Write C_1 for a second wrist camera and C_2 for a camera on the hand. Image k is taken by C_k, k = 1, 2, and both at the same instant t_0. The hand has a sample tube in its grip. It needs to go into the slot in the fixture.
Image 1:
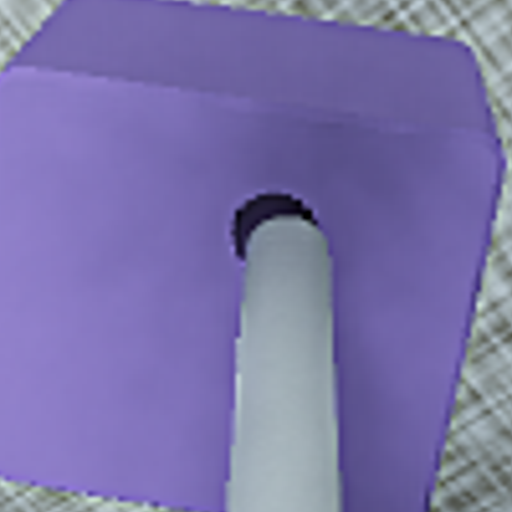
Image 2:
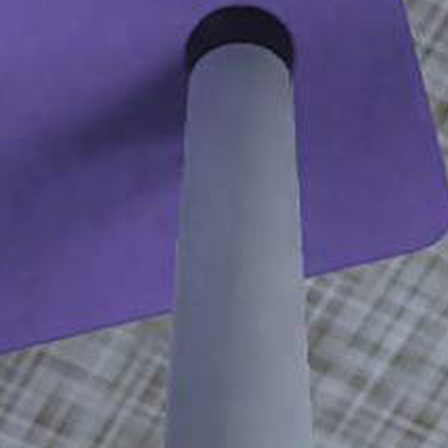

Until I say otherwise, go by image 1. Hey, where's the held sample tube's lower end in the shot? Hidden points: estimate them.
(287, 250)

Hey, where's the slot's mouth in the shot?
(274, 235)

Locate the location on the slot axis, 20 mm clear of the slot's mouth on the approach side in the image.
(264, 302)

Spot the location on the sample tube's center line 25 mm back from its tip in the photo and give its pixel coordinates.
(286, 348)

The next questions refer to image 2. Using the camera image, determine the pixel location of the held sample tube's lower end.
(240, 85)

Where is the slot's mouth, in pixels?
(239, 56)

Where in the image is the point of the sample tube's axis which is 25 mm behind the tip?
(239, 211)

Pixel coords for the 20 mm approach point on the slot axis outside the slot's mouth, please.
(244, 138)

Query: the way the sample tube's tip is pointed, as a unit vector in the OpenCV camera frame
[-0.01, -0.38, 0.93]

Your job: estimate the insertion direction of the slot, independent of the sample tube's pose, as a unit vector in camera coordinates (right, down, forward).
[-0.04, -0.32, 0.95]

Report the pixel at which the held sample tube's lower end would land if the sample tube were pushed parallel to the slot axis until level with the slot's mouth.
(239, 74)

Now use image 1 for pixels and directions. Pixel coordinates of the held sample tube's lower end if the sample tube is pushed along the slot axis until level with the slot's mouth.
(288, 240)

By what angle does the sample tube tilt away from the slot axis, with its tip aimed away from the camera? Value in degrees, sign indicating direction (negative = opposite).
-3

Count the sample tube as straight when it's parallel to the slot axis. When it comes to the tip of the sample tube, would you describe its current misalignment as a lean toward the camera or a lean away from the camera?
Toward

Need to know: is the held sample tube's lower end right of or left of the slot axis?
right

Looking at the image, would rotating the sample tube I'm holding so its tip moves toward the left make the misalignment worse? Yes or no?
Yes

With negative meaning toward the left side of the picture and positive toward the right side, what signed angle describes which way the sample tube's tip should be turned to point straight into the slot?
+3°

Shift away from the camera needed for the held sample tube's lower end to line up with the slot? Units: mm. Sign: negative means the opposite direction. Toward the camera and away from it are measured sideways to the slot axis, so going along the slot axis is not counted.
-0.5

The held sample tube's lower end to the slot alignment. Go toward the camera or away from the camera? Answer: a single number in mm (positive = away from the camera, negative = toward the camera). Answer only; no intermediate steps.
-0.5
